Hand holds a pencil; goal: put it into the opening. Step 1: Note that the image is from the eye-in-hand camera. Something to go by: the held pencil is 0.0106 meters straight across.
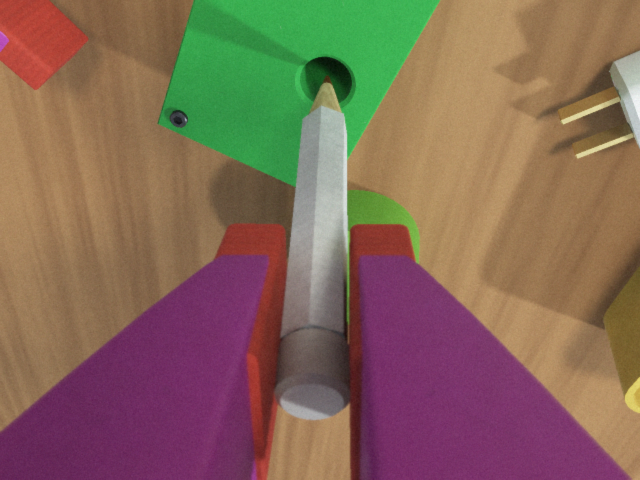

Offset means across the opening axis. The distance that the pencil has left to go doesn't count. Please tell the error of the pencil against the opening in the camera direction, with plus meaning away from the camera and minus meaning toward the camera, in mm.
-3 mm
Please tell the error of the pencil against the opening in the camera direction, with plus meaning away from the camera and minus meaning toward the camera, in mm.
-3 mm
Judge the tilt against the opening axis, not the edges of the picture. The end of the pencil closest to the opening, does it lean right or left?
It leans left.
